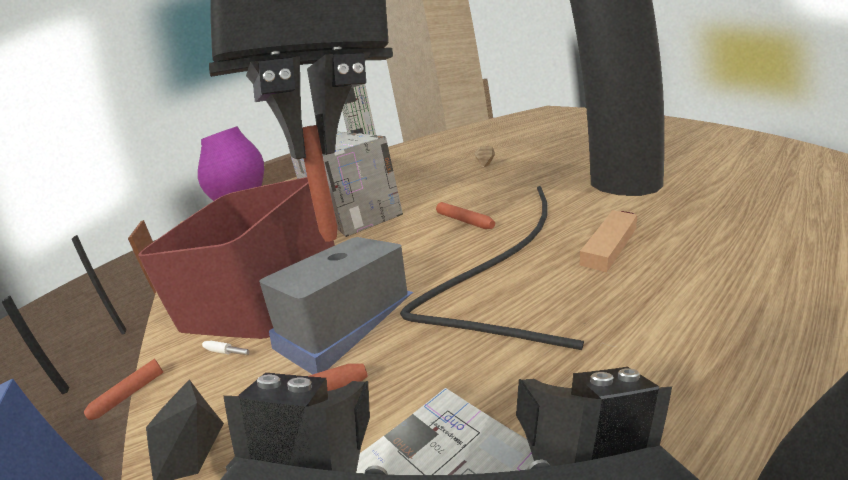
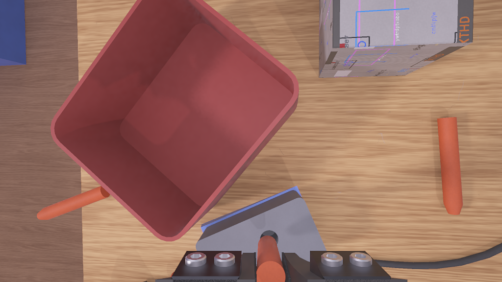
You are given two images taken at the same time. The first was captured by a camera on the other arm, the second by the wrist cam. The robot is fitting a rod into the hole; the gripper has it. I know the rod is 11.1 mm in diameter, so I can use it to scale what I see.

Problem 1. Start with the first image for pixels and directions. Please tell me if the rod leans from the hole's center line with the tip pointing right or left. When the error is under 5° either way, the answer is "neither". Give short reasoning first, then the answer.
Tip at (330, 240)
50 mm back along its center line: (312, 155)
If it were straight, that would be at (316, 154)
The difference has a component of 4.1 px left
At about 1.77 px/mm, that's 4.1 / 1.77 = 2.3 mm
Its tail end leans asin(2.3 / 50) = 3° that way, so its tip points right
Answer: neither

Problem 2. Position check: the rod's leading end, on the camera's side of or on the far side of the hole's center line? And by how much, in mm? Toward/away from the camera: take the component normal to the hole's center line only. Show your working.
The first image: tip at (330, 240), hole at (337, 256)
The second image: tip at (267, 243), hole at (269, 239)
Let g be the gap along the axis, d the offset away from the first image's camera, and s the offset to the right in the first image
s ≈ -1.9 mm
In the first image it looks 10.2 mm out along the axis: 0.94 g + 0.34 d = 10.2
In the second image it looks 2.0 mm out along the axis: 0.32 g - 0.89 d + 0.33 s = 2.0
Solving: g = 10.5 mm, d = 0.8 mm
Answer: far side, 0.8 mm

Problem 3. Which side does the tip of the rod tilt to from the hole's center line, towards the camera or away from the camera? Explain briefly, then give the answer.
If it were straight, the rod would be seen about 73° from end-on
It's seen about 81° from end-on
Its tail end leans 81 - 73 = 8° away from the camera, so its tip points towards the camera
Answer: towards
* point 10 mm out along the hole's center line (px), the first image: (334, 240)
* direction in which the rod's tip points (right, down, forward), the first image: [0.18, 0.96, 0.20]
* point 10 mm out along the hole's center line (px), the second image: (269, 244)
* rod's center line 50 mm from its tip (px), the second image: (269, 264)
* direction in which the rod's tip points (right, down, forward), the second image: [0.03, 0.18, 0.98]
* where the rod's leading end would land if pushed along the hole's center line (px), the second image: (266, 237)
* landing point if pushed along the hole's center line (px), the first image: (334, 256)

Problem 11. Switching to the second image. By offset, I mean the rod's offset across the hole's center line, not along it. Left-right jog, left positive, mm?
-1.6 mm
